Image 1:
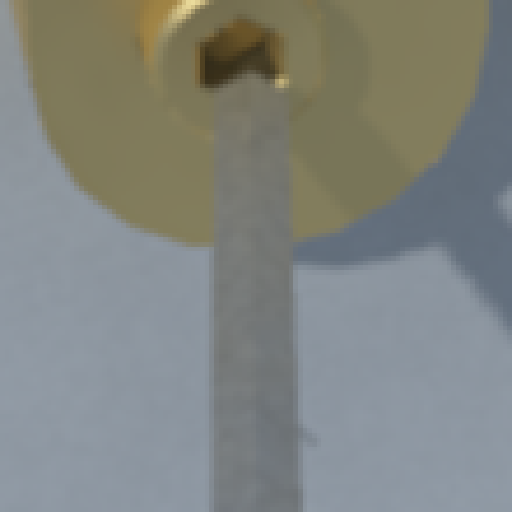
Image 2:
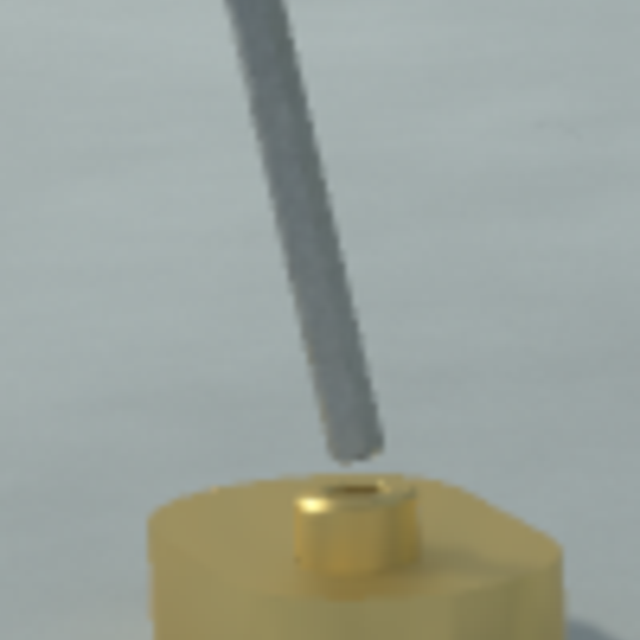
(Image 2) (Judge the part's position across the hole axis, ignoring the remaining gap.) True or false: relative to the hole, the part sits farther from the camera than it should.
False

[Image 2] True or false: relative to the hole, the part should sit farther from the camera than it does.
True

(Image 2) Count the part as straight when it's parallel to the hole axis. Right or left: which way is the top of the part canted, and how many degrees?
Left, 9 degrees

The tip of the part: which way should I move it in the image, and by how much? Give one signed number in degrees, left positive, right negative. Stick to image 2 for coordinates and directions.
9°

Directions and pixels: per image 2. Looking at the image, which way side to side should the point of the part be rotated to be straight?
Left

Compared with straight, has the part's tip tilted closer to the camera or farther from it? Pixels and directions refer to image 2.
Farther from the camera.

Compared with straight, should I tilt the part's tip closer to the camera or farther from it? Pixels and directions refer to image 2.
Closer to the camera.
